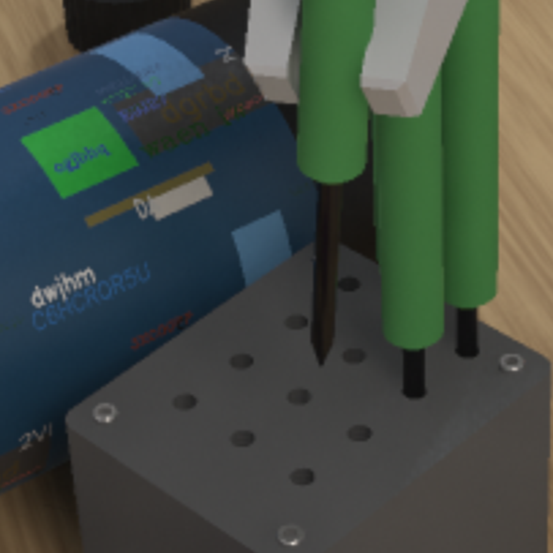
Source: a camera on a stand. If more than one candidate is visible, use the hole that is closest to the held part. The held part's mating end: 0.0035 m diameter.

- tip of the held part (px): (321,365)
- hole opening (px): (302,476)
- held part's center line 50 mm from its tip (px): (334,96)
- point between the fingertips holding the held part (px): (330,95)
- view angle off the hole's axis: 46°
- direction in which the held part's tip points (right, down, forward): [0.01, 0.78, 0.63]
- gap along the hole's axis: 22.3 mm
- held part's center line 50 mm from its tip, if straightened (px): (307,89)
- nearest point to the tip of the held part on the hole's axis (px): (296,367)
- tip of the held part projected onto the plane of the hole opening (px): (326,474)
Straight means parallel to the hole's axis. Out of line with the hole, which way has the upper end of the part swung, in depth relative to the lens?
Toward the lens
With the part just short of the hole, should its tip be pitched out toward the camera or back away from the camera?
Out toward the camera
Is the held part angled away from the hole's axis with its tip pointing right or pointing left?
left
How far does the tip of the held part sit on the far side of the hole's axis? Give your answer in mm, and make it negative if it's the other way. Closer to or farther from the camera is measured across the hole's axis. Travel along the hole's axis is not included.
+0.2
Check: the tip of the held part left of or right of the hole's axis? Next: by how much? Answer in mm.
right, 3.7 mm
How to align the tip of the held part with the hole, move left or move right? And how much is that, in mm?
left, 3.7 mm
